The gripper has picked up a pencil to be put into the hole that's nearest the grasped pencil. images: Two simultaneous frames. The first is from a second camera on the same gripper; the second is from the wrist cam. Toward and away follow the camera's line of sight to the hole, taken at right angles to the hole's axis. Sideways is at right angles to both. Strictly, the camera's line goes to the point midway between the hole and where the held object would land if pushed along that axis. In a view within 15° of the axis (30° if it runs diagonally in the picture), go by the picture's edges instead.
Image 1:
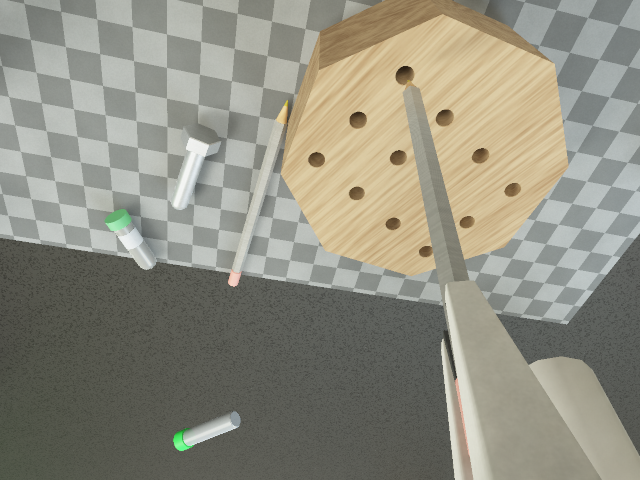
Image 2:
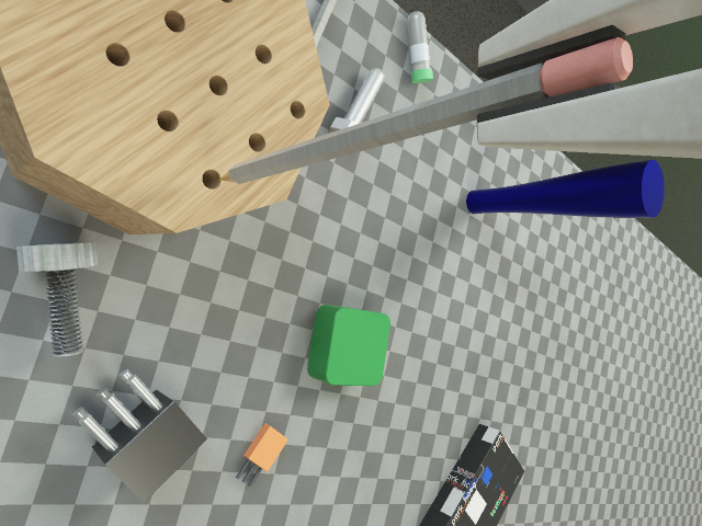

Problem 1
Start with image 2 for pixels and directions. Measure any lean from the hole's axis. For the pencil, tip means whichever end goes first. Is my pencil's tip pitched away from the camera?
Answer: No.
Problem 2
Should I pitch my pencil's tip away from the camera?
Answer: Yes.
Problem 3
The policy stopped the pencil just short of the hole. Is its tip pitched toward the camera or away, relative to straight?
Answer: Its tip is pitched toward the camera.
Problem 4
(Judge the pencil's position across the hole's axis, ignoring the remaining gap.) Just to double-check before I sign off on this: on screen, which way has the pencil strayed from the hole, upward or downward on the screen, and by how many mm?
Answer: Downward, 1 mm
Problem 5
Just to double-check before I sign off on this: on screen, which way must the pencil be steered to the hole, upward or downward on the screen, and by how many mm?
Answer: Upward, 1 mm
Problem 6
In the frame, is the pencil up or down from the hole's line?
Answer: It's down from the line in the frame.
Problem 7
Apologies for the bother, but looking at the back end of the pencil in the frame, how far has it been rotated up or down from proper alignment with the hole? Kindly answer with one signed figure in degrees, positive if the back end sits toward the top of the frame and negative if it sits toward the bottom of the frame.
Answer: +2°
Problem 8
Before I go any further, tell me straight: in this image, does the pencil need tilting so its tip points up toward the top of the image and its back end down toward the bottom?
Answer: Yes
